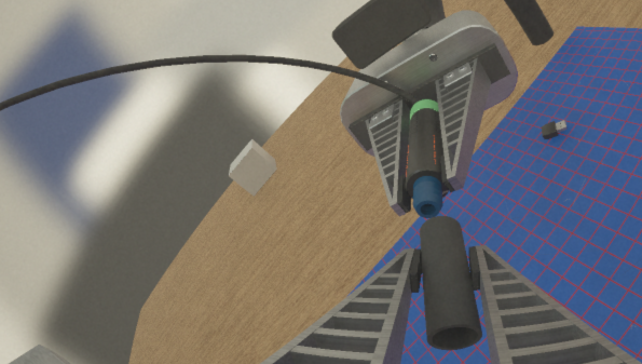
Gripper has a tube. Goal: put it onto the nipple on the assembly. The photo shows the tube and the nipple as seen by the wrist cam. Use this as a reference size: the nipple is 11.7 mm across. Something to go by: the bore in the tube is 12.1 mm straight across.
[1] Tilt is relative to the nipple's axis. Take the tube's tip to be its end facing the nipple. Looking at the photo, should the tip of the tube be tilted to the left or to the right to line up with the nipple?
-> To the right.
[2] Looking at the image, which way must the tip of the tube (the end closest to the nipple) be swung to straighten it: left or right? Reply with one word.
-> right
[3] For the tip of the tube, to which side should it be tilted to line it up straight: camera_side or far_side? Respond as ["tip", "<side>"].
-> ["tip", "camera_side"]
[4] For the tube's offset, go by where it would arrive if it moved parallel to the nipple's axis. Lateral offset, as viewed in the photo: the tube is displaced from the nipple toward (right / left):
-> Right
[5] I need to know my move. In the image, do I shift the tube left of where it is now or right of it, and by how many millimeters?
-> Left of it, 4.3 mm
